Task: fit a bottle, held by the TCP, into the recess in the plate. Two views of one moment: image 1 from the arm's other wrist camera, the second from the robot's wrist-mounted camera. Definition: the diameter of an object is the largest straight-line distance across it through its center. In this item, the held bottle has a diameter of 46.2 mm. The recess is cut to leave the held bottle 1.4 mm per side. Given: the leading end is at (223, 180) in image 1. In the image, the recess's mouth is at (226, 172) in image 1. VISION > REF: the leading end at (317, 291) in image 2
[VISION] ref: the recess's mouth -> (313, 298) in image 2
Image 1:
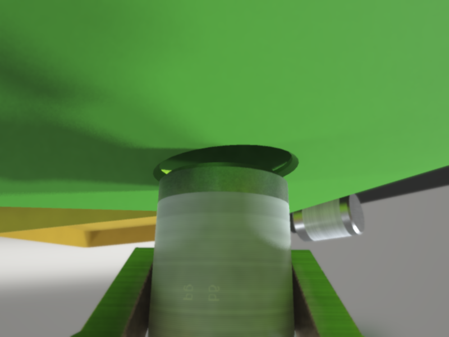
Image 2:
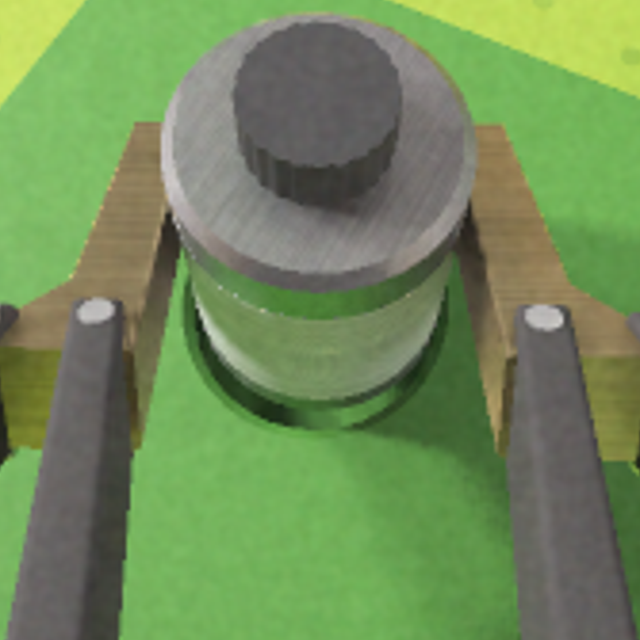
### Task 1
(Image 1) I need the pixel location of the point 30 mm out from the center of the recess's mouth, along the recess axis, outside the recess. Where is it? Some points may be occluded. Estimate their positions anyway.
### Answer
(233, 255)

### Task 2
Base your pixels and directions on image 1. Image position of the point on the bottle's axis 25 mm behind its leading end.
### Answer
(222, 250)

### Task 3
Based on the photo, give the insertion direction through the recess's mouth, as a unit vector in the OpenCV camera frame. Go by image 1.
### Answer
[-0.08, -0.95, 0.31]

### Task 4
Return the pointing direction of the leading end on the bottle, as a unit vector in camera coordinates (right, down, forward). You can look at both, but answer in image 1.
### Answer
[0.01, -0.95, 0.31]

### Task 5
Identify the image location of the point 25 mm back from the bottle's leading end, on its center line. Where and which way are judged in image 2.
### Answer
(317, 241)

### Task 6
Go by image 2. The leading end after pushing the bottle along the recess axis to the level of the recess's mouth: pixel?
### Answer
(319, 296)

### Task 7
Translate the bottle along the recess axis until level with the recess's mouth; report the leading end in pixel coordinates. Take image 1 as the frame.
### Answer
(223, 172)

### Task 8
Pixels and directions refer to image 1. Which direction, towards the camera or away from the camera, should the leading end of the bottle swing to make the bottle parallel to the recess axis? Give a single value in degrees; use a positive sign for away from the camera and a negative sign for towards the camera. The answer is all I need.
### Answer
0

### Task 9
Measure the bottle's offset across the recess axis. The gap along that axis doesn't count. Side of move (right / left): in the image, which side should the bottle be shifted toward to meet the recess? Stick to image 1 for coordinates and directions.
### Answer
Right

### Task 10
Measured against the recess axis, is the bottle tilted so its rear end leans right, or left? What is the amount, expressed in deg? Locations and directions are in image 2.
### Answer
5 deg right

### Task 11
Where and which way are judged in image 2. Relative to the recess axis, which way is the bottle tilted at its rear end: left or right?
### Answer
right

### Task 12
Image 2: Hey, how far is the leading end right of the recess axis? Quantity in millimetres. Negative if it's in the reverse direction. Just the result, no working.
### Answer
1.2

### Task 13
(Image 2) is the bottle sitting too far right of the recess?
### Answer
yes
